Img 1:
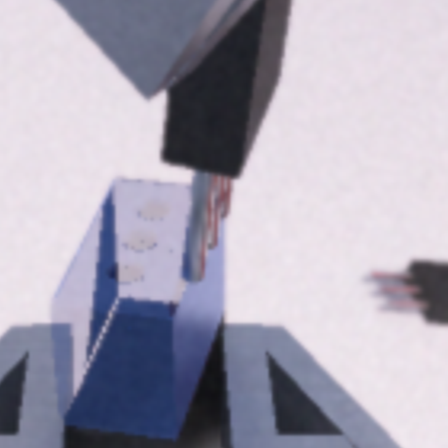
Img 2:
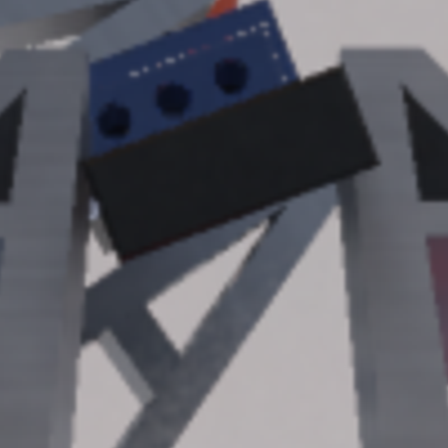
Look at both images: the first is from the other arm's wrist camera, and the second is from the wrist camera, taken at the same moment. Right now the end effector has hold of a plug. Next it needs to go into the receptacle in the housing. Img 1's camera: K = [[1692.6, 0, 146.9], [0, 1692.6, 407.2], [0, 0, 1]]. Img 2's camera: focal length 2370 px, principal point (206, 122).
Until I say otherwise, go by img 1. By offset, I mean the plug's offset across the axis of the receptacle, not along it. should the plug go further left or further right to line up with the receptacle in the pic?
further left
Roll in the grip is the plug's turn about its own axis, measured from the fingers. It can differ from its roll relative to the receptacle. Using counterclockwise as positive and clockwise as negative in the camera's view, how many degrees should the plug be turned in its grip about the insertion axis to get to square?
-20°
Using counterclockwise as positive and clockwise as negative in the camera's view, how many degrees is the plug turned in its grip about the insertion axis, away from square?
+20°
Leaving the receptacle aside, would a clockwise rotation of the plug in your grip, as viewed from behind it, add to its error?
No
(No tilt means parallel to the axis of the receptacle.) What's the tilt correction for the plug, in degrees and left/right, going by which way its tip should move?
7° right
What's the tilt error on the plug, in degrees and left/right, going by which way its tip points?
7° left
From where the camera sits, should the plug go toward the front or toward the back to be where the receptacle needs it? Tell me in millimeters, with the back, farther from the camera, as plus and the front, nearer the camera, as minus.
+1 mm
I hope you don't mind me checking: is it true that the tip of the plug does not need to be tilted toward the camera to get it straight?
No
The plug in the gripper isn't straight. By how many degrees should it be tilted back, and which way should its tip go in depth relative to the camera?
2°, tip toward the camera
